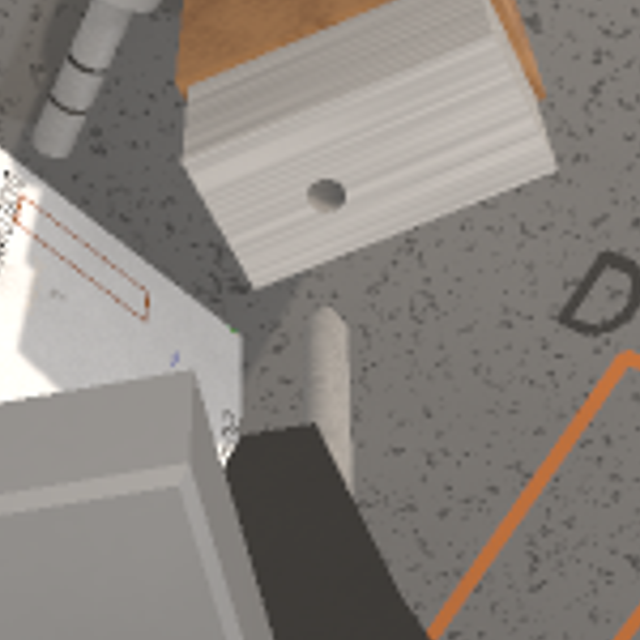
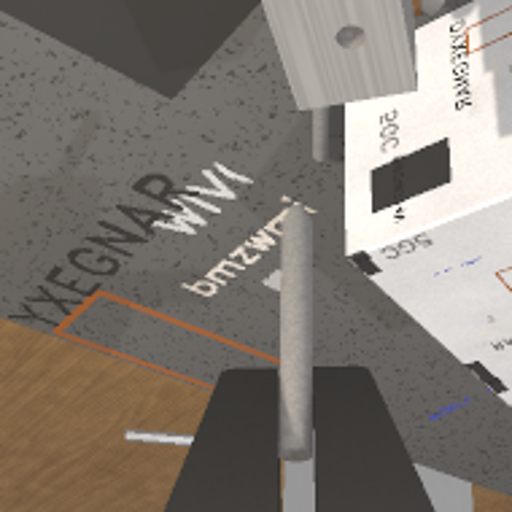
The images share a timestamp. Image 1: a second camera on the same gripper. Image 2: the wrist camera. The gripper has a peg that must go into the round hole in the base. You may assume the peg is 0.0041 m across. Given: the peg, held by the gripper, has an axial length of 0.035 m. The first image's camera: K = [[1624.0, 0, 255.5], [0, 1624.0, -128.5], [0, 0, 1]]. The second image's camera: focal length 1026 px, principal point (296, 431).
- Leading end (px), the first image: (325, 316)
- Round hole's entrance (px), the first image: (326, 195)
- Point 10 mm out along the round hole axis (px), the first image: (329, 248)
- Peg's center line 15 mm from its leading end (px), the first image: (326, 428)
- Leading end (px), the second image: (297, 208)
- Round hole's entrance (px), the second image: (350, 37)
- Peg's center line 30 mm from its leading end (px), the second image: (295, 414)
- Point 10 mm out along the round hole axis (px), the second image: (351, 89)
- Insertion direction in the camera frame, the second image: [0.01, -0.90, 0.44]
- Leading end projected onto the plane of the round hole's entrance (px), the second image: (300, 36)
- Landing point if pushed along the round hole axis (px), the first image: (315, 140)
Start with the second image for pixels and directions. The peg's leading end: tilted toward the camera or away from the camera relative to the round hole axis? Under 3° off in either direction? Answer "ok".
ok
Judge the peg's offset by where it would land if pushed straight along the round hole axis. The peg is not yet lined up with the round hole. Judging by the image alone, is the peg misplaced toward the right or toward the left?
Toward the left
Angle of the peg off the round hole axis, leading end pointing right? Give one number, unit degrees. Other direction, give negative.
0
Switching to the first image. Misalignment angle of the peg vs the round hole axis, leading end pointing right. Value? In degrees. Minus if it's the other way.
2
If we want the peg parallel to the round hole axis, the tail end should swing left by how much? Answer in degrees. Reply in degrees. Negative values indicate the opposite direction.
-2
